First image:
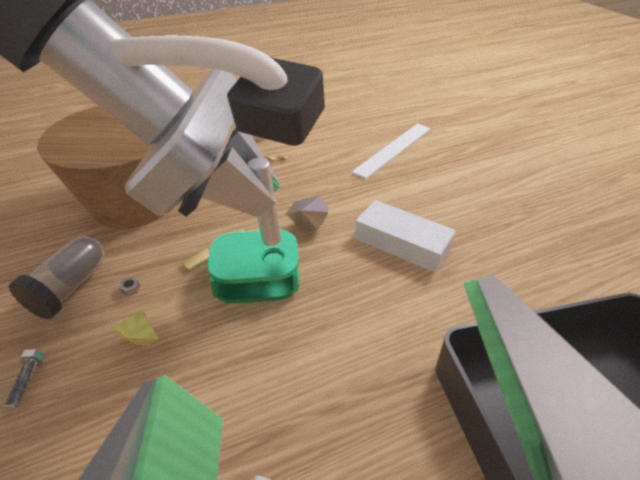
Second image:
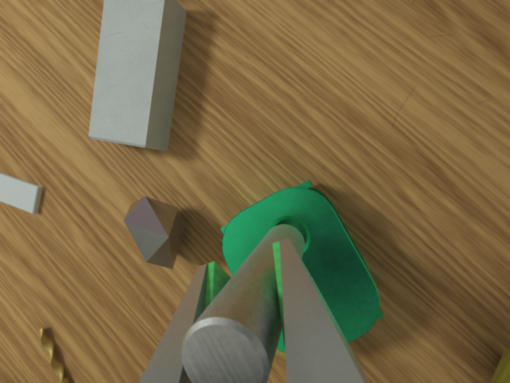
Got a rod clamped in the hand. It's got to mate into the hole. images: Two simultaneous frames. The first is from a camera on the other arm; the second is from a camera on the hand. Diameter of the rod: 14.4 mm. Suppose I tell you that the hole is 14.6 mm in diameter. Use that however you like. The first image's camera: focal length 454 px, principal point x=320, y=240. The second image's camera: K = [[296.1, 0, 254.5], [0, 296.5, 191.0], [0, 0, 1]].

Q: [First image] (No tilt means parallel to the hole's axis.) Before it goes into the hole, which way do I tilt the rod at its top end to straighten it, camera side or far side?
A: Camera side
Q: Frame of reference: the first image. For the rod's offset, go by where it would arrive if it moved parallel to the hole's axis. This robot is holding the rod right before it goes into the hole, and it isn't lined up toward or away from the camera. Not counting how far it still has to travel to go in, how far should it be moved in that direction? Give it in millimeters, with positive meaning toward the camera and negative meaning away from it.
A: -1.1 mm
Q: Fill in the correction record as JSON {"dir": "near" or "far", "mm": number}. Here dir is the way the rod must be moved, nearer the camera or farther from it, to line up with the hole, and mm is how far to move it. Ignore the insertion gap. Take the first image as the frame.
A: {"dir": "far", "mm": 1.1}
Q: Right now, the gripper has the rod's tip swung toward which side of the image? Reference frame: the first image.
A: Right
